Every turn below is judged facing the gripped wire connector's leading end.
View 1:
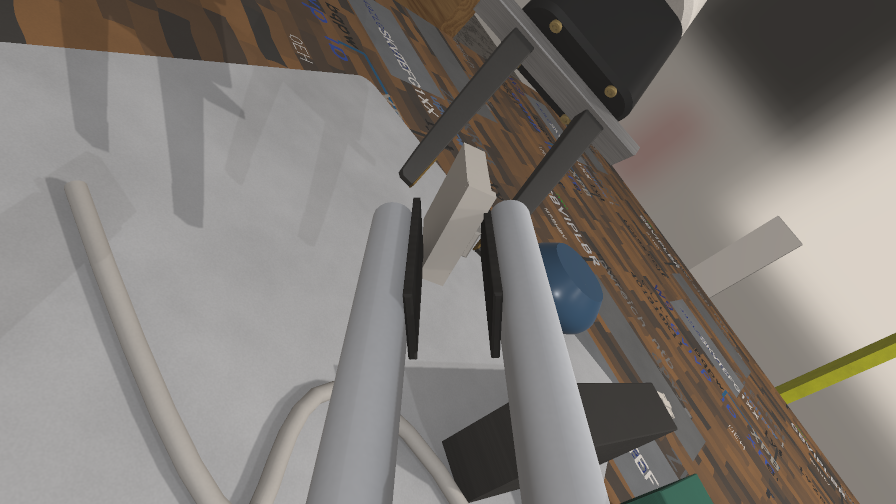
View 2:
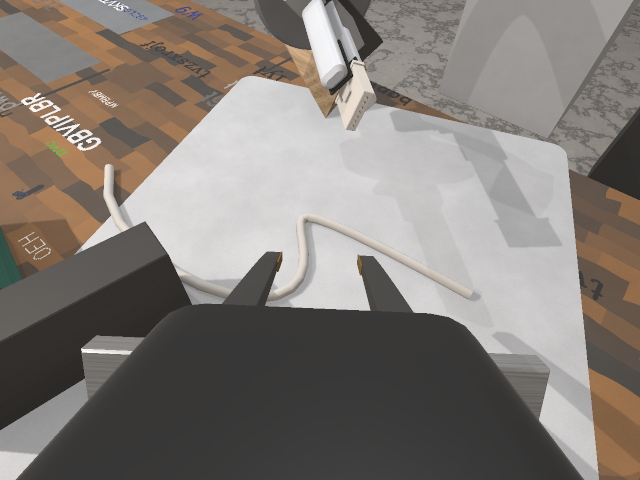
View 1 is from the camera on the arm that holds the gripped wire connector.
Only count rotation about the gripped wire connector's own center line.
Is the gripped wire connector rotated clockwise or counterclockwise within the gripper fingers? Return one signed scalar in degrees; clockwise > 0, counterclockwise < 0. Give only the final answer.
-27.2
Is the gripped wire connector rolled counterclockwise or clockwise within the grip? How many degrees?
Counterclockwise, 27.2°
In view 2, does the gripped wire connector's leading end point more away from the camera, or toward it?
Toward
